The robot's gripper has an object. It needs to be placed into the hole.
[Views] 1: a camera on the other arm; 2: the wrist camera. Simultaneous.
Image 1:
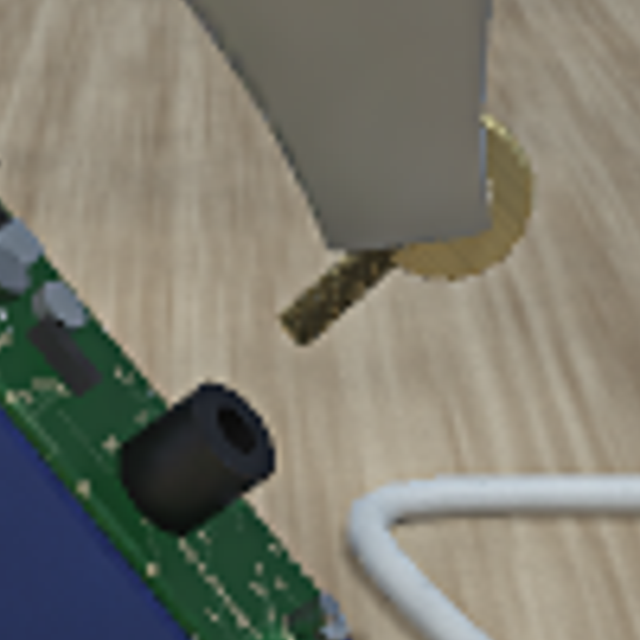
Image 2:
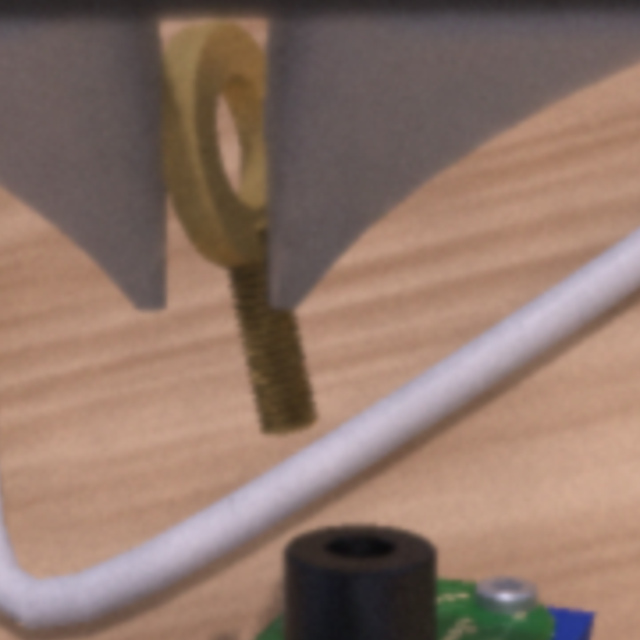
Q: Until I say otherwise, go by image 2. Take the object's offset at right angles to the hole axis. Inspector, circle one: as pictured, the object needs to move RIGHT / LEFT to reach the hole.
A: Right

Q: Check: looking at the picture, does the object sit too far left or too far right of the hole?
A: Too far left

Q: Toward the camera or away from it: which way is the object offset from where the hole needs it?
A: Toward

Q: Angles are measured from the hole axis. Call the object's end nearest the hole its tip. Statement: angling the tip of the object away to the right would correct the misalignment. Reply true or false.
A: false

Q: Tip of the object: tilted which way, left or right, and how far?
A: 11° to the right
